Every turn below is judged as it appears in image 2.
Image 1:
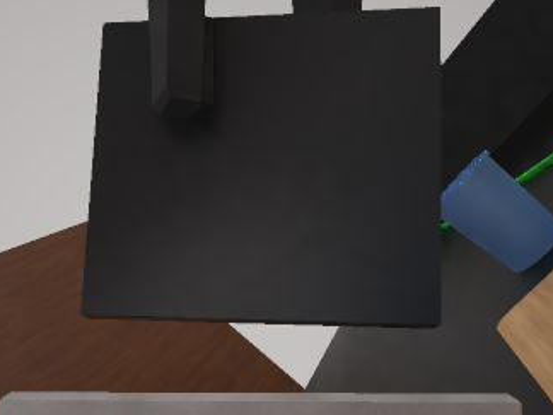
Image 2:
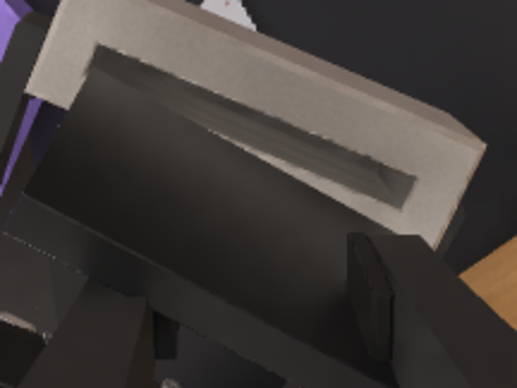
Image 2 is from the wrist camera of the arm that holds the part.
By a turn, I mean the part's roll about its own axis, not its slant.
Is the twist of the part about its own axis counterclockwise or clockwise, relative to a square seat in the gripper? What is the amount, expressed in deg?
30.3 degrees clockwise
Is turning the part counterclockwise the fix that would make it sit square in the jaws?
yes
